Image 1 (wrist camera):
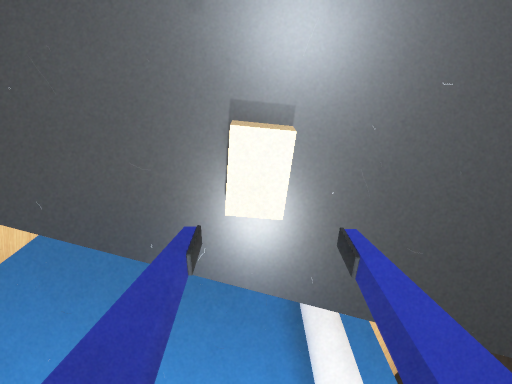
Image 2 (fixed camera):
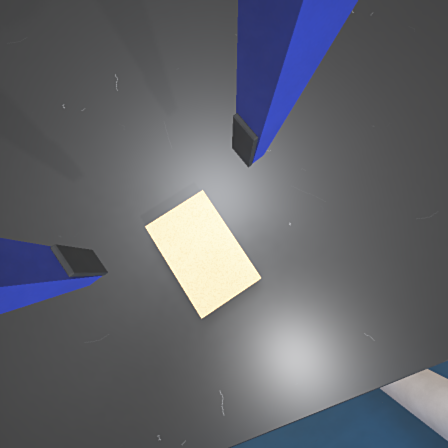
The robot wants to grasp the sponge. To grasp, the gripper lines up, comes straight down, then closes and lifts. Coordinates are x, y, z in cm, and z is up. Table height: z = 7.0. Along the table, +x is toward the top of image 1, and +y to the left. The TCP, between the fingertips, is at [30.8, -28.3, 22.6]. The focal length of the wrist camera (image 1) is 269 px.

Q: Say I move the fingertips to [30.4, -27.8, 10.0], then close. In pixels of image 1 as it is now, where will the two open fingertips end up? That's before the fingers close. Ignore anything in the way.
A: [219, 169] and [297, 171]

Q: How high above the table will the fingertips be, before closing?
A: 3.0 cm

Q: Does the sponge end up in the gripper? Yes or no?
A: No

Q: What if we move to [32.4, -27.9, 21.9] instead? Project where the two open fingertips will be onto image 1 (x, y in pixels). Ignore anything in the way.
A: [195, 203] and [331, 205]

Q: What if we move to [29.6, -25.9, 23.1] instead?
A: [160, 255] and [296, 258]

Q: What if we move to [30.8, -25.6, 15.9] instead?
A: [183, 189] and [281, 190]

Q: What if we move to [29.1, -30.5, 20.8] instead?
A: [240, 241] and [359, 243]
